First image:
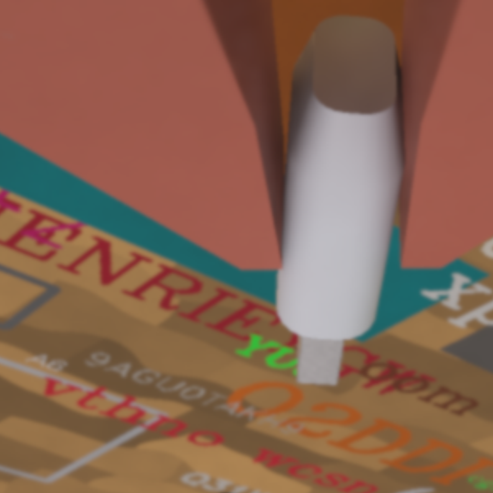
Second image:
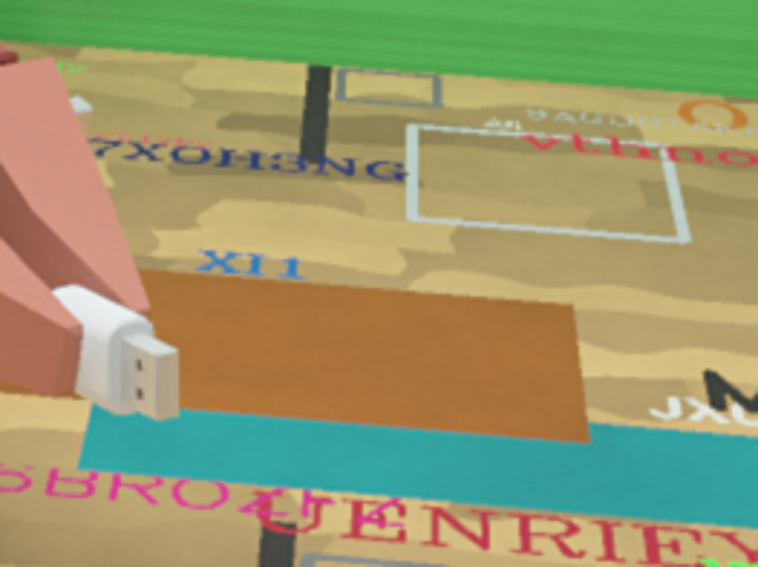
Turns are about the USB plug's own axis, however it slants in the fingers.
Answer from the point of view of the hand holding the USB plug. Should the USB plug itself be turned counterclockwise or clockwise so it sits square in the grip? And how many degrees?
0.8° counterclockwise
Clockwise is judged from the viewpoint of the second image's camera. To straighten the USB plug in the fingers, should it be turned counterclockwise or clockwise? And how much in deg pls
0.8° clockwise
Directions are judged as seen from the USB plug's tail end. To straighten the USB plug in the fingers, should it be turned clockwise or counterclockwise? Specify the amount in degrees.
0.8° counterclockwise
